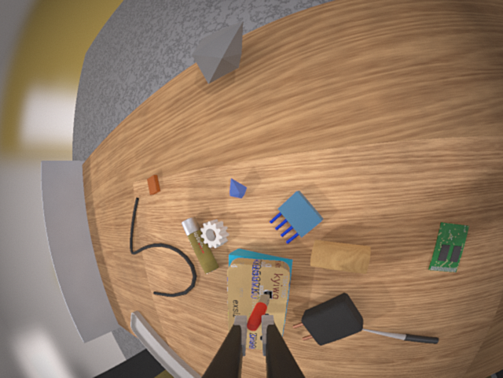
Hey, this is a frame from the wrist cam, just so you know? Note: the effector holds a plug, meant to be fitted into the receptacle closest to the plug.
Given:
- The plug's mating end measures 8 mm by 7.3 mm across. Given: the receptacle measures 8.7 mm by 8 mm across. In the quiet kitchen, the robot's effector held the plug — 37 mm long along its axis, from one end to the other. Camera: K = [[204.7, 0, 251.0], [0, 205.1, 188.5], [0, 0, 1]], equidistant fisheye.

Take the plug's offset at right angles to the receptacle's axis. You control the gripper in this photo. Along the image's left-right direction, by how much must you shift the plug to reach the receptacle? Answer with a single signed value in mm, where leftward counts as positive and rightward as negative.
-1.6 mm
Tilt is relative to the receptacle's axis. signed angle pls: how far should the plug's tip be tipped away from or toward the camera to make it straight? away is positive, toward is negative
+9.6°
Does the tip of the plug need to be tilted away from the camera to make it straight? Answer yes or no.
yes
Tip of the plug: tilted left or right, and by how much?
Right by 10.9°
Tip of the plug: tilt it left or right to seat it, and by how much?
Left by 10.9°
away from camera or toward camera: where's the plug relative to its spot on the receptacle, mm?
toward camera, 4.7 mm
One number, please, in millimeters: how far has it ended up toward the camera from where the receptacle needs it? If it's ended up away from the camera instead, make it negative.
+4.7 mm
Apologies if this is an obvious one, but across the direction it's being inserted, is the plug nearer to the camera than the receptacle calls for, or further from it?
nearer
